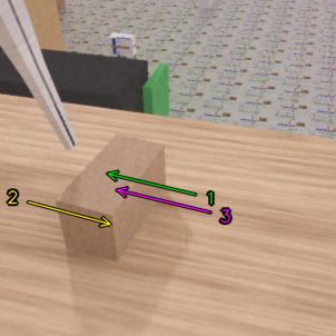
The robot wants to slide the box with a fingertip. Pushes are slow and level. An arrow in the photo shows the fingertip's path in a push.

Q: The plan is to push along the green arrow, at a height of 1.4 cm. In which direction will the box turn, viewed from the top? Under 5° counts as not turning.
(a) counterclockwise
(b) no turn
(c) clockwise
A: a
